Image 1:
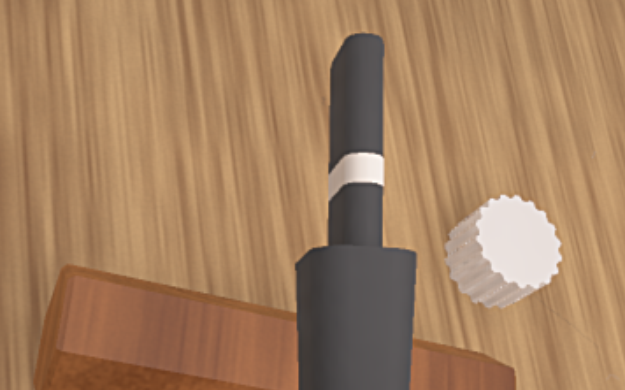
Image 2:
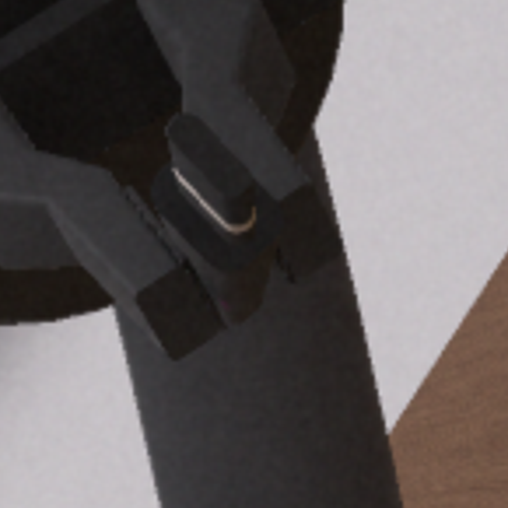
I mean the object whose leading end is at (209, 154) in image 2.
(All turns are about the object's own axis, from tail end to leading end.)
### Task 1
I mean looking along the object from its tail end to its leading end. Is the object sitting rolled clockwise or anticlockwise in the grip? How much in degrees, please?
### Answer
9° clockwise

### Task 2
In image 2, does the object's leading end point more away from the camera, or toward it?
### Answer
Toward
